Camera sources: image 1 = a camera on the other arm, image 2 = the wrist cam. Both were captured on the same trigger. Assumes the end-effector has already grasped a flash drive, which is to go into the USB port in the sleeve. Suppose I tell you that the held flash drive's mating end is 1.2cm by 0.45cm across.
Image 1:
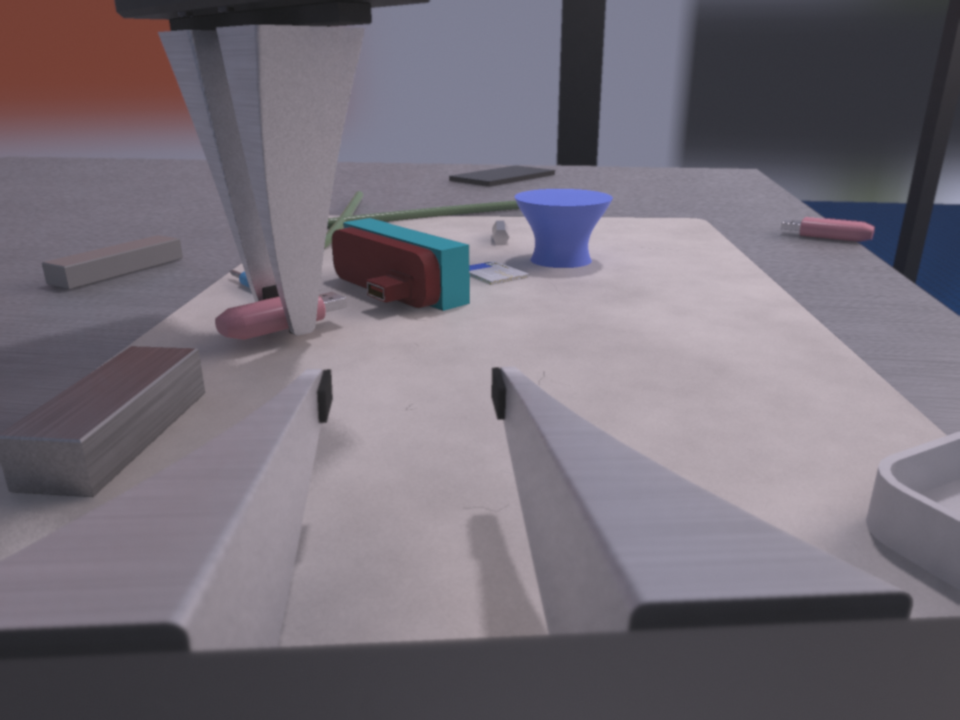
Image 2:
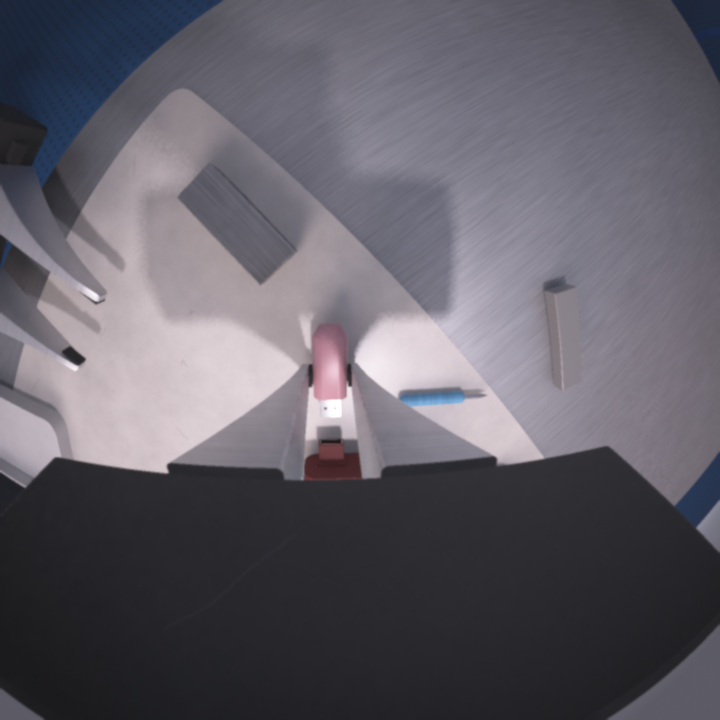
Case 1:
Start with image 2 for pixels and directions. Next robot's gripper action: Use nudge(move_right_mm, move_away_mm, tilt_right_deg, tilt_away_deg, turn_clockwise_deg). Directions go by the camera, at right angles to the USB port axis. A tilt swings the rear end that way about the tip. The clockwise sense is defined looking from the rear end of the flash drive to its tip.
nudge(-0.1, 0.1, 0, 0, 0)
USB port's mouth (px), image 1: (375, 291)
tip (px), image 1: (339, 299)
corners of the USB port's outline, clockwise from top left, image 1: (367, 282), (383, 288), (383, 299), (368, 293)
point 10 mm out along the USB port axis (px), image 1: (356, 295)
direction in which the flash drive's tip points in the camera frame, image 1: [0.75, -0.25, 0.61]
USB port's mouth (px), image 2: (331, 441)
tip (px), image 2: (330, 415)
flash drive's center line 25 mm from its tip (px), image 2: (330, 374)
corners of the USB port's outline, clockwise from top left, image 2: (320, 439), (341, 439), (341, 443), (320, 444)
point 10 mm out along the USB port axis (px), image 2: (330, 427)
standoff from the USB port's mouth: 18.5 mm
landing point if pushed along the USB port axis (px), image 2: (331, 441)
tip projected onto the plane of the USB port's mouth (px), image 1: (375, 290)
